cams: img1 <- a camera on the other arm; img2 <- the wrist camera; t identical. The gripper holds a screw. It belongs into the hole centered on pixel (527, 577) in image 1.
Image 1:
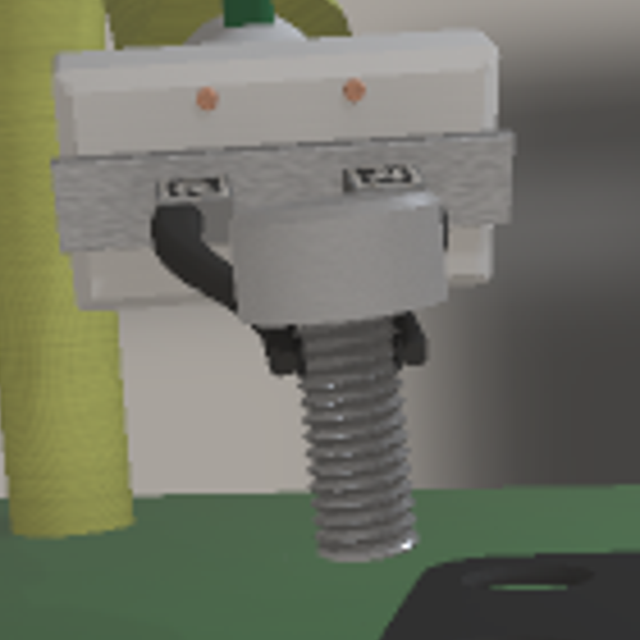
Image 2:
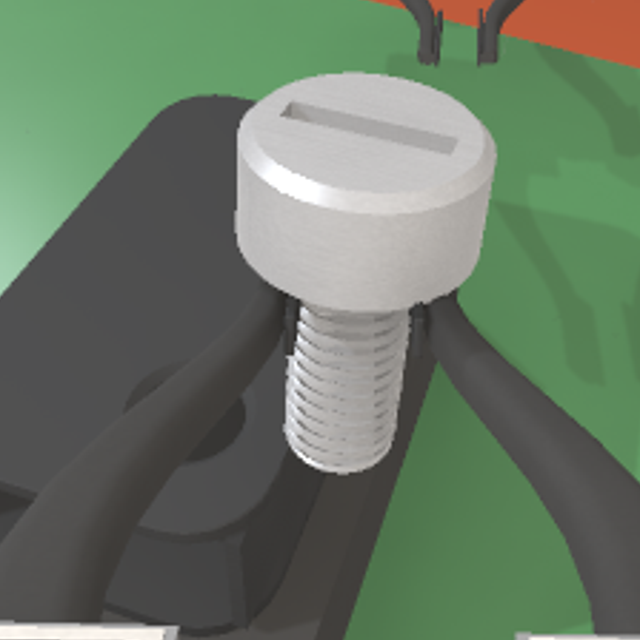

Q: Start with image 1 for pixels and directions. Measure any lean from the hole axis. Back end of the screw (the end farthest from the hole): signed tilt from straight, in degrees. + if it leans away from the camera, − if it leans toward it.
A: -6°
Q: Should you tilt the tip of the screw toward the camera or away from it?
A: toward
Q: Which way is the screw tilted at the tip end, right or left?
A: Right
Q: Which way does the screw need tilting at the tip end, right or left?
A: Left
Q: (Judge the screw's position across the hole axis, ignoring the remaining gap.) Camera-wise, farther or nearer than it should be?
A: Farther
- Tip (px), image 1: (367, 548)
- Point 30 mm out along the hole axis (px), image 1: (522, 415)
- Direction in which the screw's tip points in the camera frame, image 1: [0.11, 0.94, 0.32]
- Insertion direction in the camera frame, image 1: [0.07, 0.97, 0.23]
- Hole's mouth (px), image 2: (190, 409)
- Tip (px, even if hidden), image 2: (339, 432)
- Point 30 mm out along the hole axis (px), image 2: (176, 298)
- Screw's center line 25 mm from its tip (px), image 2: (349, 327)
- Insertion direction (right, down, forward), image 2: [-0.02, 0.81, 0.59]
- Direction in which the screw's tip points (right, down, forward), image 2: [-0.08, 0.85, 0.52]
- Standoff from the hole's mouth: 6 mm
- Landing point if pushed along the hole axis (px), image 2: (339, 453)
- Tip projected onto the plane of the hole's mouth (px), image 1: (369, 581)
